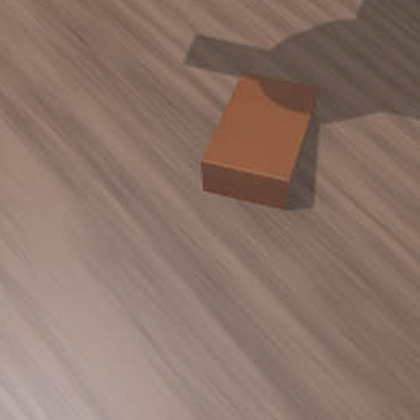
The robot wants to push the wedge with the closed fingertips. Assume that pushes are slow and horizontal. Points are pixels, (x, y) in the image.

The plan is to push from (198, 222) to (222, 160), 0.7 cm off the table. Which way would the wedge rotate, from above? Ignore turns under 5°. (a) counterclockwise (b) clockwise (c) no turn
b
